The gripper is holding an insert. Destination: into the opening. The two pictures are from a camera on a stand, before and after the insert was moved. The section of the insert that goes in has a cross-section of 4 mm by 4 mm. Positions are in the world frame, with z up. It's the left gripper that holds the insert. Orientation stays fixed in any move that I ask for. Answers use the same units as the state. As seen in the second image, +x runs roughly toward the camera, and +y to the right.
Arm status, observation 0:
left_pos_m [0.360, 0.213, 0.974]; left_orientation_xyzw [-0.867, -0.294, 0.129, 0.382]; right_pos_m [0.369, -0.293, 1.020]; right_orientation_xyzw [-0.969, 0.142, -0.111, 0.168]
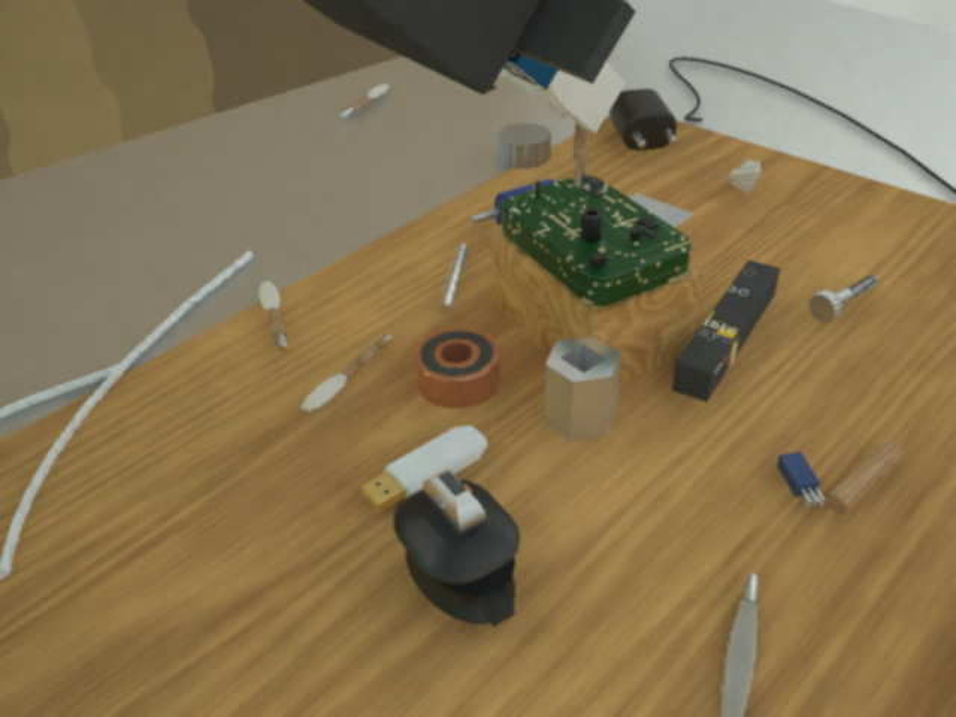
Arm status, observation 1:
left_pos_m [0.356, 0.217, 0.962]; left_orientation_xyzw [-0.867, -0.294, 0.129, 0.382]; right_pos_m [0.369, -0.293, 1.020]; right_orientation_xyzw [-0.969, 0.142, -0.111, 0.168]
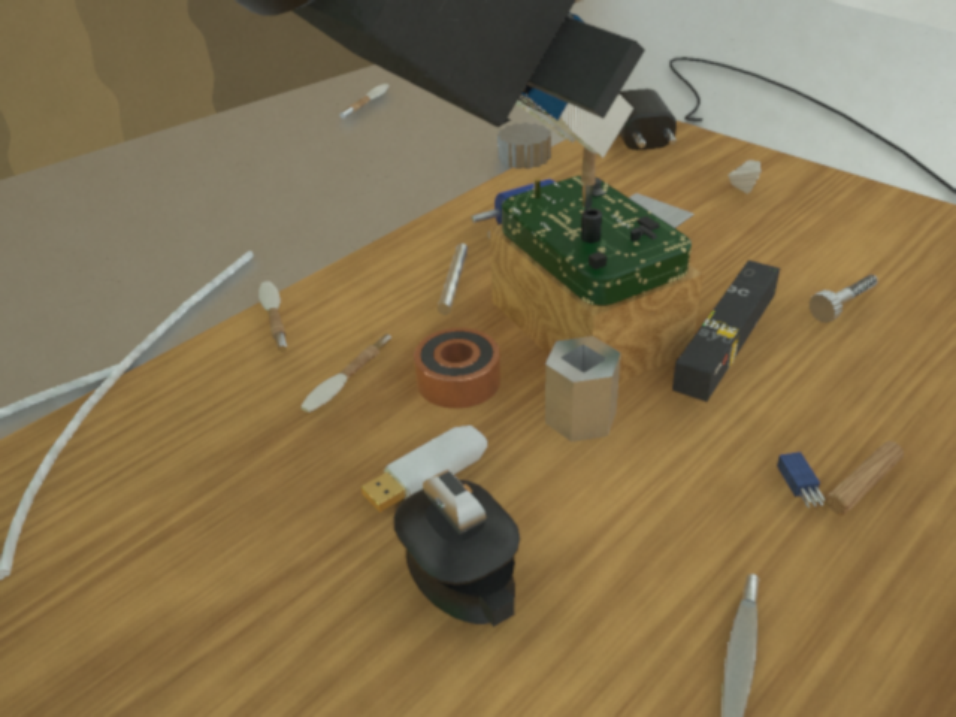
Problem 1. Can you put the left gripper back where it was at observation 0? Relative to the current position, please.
[0.004, -0.004, 0.012]
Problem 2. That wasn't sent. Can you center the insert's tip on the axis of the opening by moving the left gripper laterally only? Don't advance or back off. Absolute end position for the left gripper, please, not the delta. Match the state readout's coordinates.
[0.360, 0.219, 0.962]
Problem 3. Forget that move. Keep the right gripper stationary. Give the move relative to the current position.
[0.000, 0.000, 0.000]
